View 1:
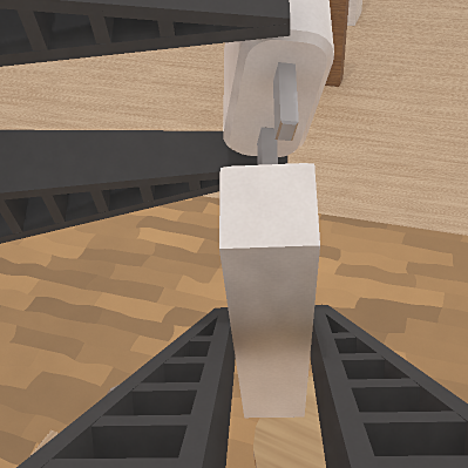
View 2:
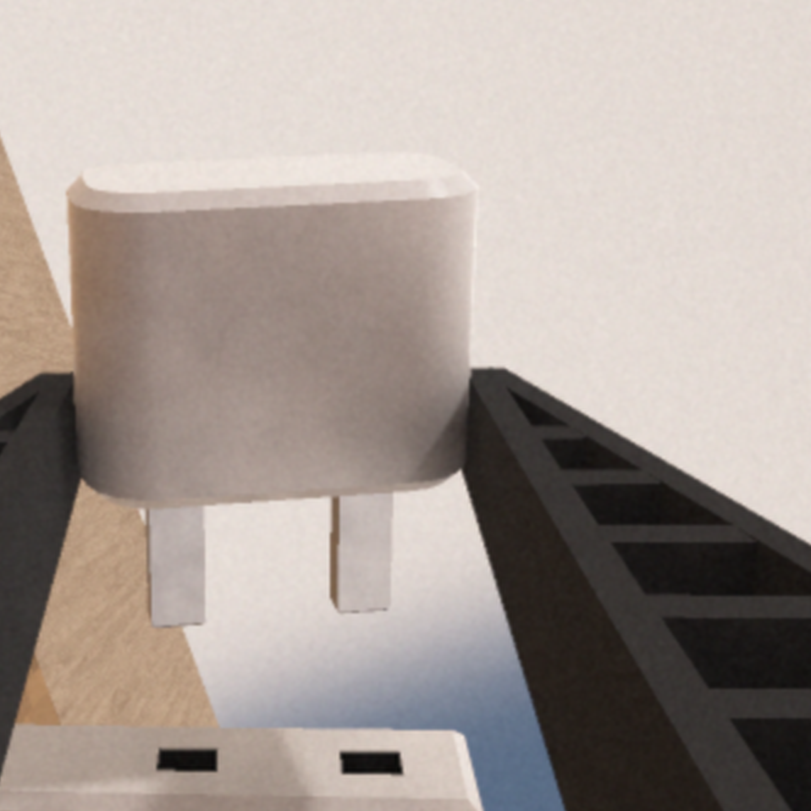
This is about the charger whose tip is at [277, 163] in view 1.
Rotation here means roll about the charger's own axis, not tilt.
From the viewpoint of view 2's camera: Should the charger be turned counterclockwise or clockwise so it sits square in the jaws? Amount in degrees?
11.6 degrees clockwise
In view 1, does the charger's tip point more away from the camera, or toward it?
toward
